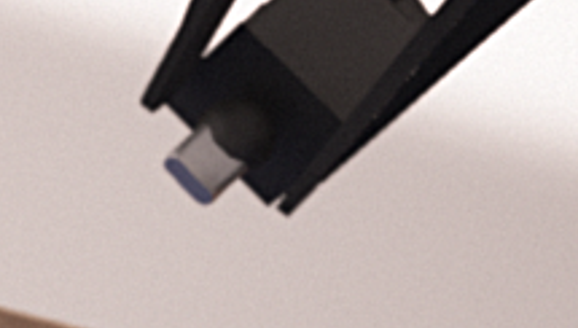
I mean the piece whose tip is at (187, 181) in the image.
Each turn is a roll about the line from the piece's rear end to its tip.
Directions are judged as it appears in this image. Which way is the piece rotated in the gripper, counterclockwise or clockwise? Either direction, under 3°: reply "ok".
clockwise

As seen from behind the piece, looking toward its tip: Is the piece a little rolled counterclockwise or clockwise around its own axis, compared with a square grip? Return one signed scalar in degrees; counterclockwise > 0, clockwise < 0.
11

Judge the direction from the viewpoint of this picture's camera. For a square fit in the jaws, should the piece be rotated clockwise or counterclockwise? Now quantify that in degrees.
11° counterclockwise

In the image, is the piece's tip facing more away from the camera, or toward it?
toward
